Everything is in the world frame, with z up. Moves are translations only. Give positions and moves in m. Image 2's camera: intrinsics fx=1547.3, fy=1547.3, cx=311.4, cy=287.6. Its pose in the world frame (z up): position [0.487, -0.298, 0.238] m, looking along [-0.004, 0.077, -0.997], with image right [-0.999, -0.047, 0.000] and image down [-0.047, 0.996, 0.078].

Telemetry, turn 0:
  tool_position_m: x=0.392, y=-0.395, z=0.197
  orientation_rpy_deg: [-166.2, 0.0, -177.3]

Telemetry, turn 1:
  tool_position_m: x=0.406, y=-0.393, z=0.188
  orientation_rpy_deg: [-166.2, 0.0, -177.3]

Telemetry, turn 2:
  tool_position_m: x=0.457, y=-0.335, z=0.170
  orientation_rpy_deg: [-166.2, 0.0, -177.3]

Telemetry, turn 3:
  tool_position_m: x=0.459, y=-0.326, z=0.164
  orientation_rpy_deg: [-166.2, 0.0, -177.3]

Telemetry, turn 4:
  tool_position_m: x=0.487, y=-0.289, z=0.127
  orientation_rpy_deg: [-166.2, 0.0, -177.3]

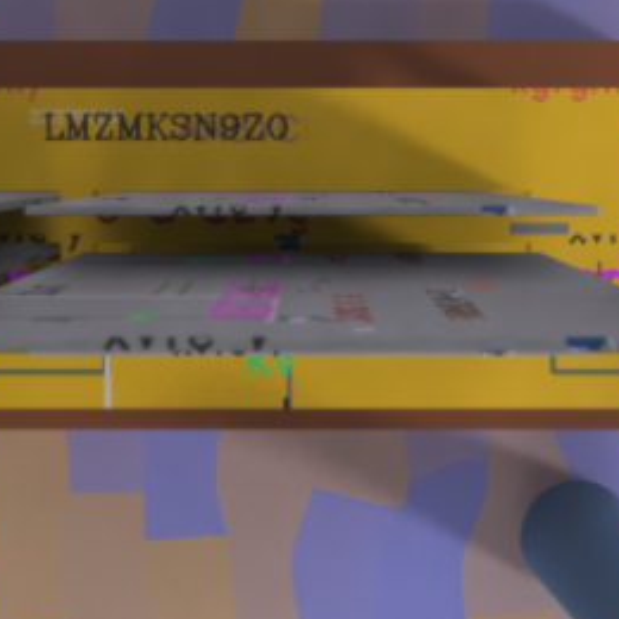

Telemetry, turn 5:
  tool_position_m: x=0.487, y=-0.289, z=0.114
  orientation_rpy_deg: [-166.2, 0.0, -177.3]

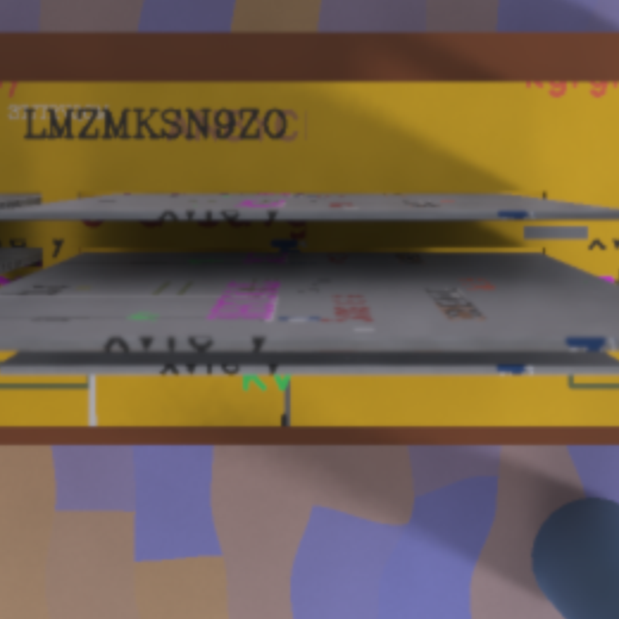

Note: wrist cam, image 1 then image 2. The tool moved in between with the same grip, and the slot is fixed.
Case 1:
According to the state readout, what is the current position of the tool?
x=0.487, y=-0.289, z=0.114

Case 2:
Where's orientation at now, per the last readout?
[-166.2, 0.0, -177.3]

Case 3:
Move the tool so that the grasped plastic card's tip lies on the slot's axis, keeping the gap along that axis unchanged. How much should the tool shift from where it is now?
x=0.000, y=0.000, z=0.000

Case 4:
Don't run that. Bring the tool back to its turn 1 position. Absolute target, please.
x=0.406, y=-0.393, z=0.188
